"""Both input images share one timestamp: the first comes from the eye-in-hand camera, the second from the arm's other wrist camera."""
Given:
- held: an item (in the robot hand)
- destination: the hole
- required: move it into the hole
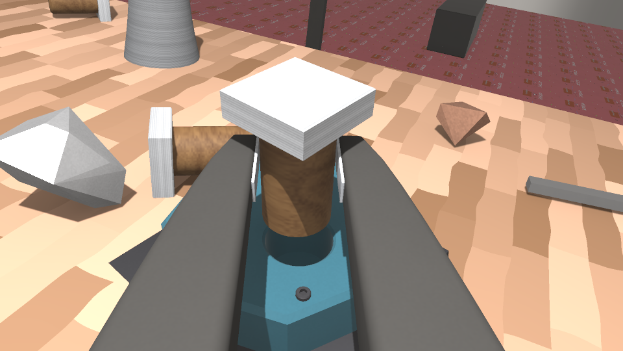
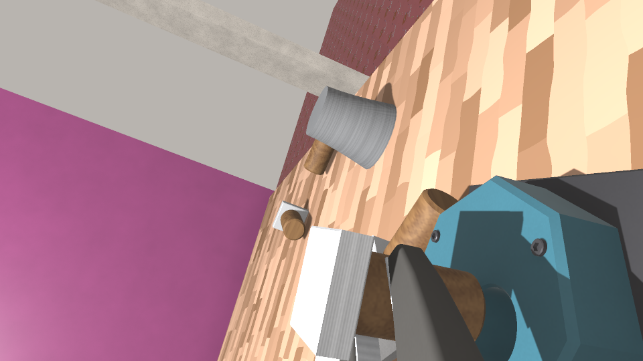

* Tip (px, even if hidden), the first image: (296, 216)
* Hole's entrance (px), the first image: (299, 237)
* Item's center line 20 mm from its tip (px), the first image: (297, 165)
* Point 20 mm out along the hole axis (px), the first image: (300, 188)
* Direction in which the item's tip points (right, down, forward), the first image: [-0.03, 0.79, 0.61]
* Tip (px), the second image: (465, 311)
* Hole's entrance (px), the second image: (488, 327)
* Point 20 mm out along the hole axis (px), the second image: (421, 314)
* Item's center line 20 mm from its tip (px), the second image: (399, 298)
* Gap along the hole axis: 5 mm
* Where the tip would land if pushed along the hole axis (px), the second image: (482, 314)
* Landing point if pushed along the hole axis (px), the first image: (296, 228)
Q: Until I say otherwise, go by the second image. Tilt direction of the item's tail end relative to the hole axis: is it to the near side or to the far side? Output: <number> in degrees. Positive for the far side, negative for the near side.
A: 0
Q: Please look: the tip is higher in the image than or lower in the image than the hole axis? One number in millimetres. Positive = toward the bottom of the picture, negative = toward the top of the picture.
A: -3
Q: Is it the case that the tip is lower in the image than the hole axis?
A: No
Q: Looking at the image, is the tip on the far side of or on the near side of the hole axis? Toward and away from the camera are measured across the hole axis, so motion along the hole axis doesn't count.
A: Far side
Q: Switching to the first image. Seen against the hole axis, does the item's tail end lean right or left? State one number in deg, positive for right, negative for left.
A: 0
